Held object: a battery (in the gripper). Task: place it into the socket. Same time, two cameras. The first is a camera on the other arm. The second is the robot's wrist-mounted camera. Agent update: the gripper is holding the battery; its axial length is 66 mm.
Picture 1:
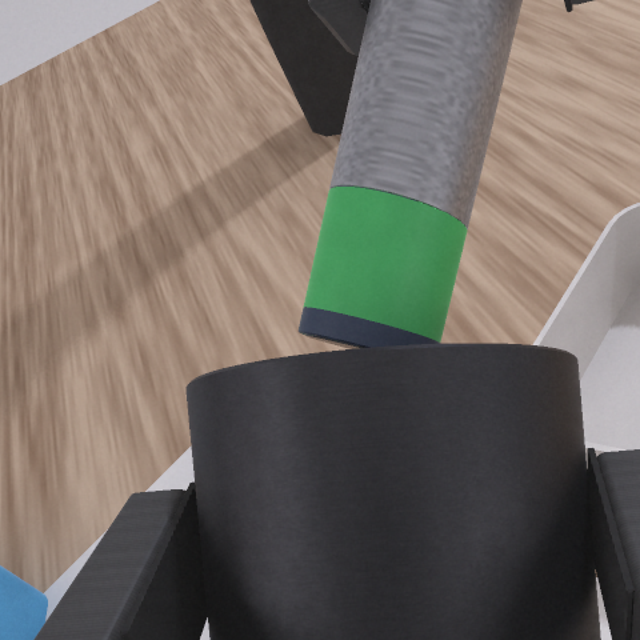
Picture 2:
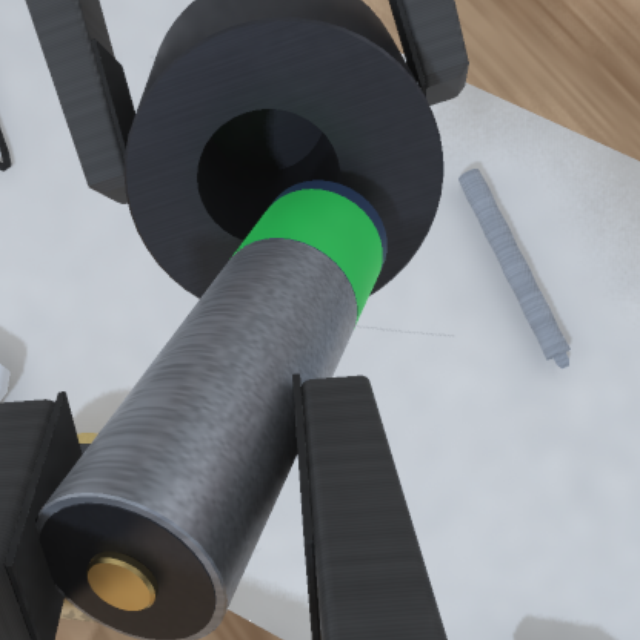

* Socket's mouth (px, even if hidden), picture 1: (401, 373)
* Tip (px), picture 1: (367, 351)
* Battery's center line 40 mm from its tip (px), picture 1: (438, 41)
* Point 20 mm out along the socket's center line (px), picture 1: (386, 205)
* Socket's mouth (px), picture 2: (269, 180)
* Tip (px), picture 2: (325, 238)
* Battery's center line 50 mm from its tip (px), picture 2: (192, 462)
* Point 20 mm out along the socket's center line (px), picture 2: (271, 241)
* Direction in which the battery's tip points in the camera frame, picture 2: [0.30, -0.56, 0.77]
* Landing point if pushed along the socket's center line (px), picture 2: (323, 226)
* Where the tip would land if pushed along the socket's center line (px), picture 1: (370, 385)
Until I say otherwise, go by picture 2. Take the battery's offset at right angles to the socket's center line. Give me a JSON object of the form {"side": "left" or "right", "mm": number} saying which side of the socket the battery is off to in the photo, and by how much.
{"side": "right", "mm": 7}
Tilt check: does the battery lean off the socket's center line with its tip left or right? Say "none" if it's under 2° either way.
Right
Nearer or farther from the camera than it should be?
farther
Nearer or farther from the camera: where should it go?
nearer
